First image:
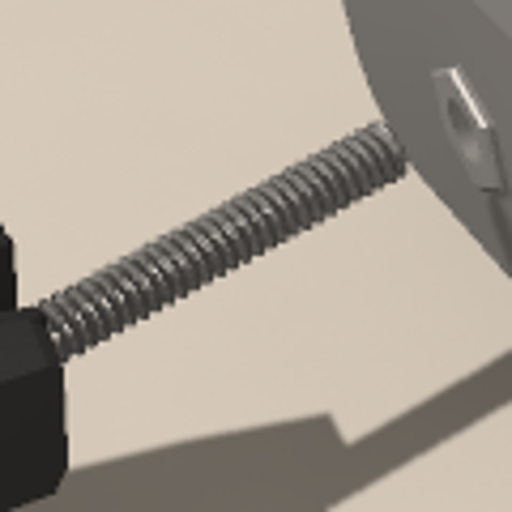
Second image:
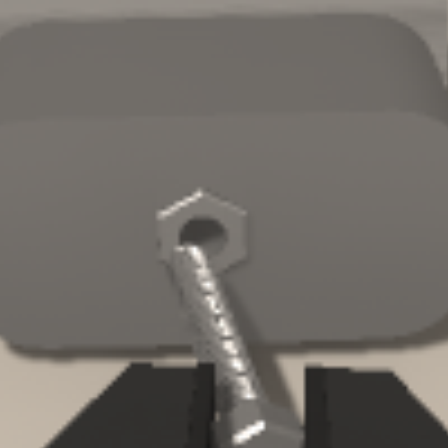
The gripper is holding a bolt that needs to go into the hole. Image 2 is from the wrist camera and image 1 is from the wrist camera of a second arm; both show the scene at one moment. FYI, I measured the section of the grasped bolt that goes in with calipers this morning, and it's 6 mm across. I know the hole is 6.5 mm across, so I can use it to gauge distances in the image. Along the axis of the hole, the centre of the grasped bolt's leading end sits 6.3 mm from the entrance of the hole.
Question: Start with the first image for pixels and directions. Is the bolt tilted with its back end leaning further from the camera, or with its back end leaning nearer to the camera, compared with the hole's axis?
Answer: Nearer
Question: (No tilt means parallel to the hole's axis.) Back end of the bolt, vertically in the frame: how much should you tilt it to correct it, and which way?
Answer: 6°, up
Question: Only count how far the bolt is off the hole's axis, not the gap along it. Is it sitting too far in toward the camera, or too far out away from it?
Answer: Too far out away from it
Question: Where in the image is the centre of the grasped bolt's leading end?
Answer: (391, 147)
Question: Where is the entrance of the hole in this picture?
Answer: (463, 131)
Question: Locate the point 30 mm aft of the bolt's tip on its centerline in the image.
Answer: (99, 307)
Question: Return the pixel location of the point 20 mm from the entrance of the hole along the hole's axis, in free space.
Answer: (258, 216)
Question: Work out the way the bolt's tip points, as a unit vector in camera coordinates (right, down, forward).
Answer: [0.77, -0.45, 0.45]
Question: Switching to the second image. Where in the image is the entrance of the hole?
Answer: (203, 238)
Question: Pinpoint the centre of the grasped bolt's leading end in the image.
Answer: (187, 262)
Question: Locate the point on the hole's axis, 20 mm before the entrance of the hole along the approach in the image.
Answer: (207, 318)
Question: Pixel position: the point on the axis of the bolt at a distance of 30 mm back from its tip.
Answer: (236, 394)
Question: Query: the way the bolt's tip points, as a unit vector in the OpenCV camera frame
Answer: [-0.23, -0.40, 0.89]
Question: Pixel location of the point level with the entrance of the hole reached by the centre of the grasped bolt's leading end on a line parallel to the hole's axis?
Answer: (186, 238)
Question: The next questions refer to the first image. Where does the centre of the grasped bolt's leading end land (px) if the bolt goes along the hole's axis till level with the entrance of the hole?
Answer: (454, 121)
